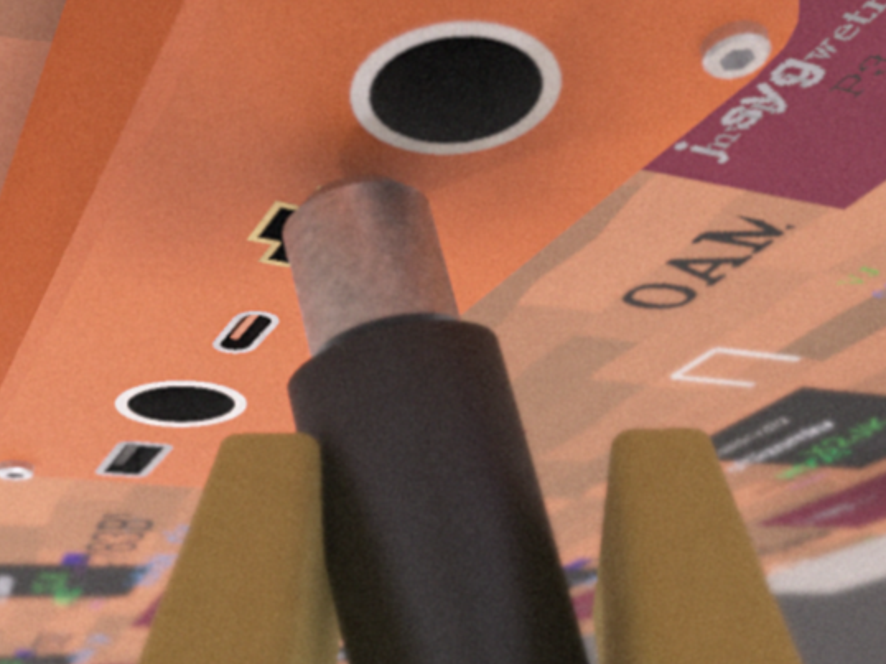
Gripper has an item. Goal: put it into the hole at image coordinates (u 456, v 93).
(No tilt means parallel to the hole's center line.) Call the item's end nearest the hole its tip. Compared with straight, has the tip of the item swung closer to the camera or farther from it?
closer

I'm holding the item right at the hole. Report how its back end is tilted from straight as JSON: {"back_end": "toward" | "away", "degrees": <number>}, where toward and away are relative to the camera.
{"back_end": "away", "degrees": 2}

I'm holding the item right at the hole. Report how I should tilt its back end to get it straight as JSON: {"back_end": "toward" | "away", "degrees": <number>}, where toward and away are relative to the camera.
{"back_end": "toward", "degrees": 2}

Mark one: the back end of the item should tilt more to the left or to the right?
left

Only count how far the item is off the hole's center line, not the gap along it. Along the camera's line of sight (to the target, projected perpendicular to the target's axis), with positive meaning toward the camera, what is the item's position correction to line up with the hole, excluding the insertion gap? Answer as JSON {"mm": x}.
{"mm": 10}

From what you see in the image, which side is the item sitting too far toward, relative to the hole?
The left
